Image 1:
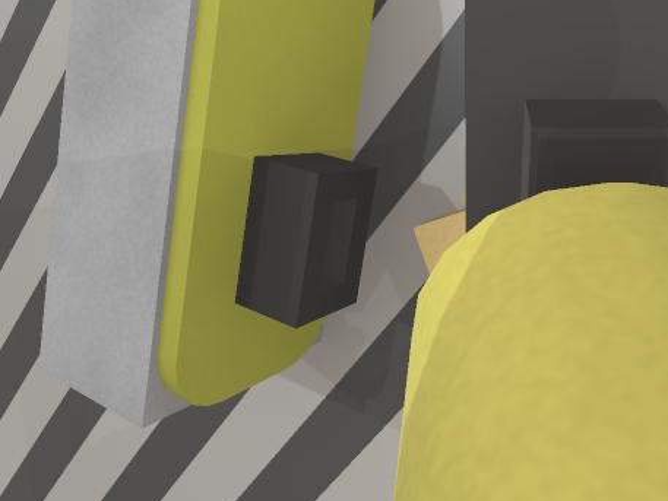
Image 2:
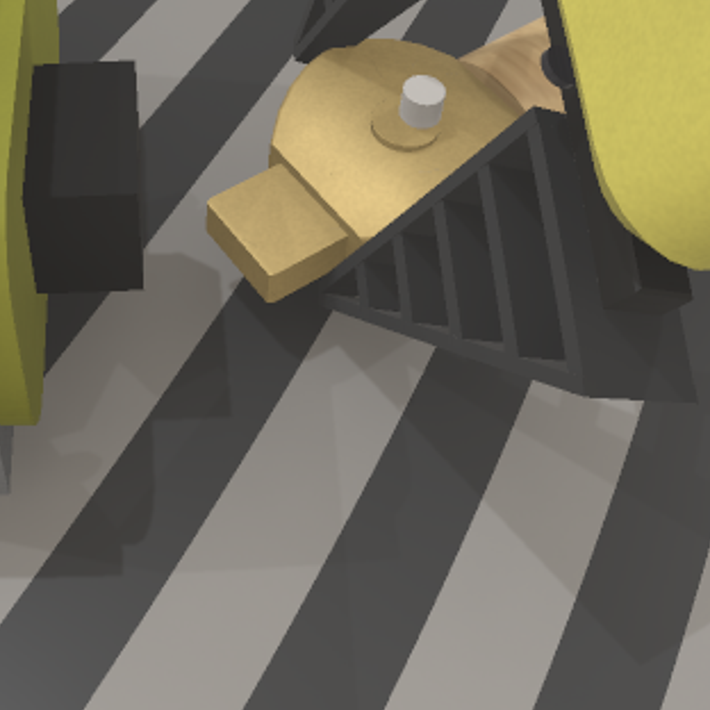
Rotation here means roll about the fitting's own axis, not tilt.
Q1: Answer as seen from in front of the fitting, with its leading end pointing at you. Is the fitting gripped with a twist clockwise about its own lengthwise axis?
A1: No

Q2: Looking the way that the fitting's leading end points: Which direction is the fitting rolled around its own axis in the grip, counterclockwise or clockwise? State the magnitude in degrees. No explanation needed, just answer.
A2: 18.6° clockwise

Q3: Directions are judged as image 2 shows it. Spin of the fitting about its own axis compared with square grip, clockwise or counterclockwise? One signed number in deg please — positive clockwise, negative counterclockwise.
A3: -18.6

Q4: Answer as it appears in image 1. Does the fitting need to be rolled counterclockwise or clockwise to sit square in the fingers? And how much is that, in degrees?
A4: 18.6° counterclockwise
